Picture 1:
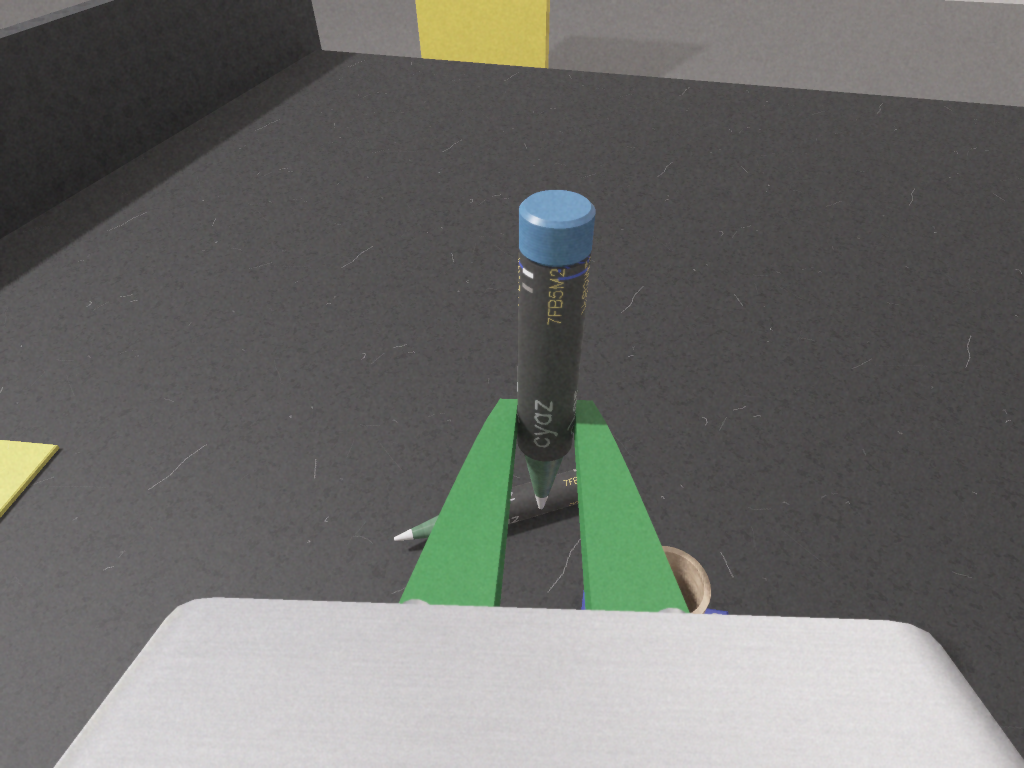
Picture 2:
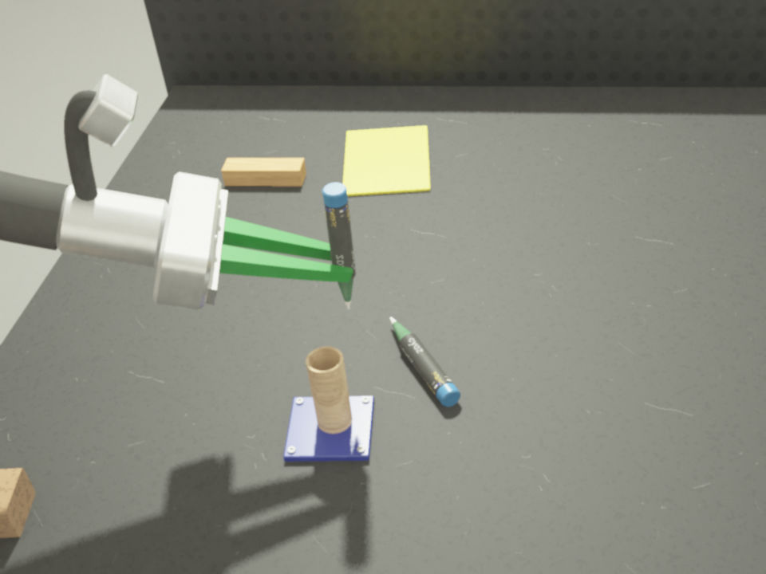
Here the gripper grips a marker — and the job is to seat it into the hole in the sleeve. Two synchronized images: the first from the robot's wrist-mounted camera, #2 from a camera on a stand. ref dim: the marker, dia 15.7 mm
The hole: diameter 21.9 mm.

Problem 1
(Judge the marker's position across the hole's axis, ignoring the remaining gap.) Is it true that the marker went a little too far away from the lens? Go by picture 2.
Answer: Yes

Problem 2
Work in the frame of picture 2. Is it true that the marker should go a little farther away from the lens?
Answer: No

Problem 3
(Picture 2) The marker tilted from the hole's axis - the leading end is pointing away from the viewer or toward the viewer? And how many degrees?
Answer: away, 1°

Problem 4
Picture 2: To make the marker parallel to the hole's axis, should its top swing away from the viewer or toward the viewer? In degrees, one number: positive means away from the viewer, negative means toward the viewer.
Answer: 1

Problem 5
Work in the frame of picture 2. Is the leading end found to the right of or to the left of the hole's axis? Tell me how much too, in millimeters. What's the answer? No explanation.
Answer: right, 22.3 mm

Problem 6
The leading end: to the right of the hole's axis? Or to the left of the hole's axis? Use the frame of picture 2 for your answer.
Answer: right
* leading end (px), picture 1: (541, 507)
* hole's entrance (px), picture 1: (667, 582)
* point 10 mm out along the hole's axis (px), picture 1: (673, 566)
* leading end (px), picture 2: (348, 308)
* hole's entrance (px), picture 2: (324, 359)
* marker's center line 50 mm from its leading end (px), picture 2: (342, 253)
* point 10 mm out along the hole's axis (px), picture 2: (322, 348)
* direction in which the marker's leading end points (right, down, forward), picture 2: [0.07, 0.76, 0.65]
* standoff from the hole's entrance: 9.9 mm
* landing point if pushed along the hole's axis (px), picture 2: (350, 318)
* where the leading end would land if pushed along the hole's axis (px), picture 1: (540, 524)

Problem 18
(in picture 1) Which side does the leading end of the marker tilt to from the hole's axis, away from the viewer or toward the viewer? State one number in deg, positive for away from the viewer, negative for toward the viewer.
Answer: -1
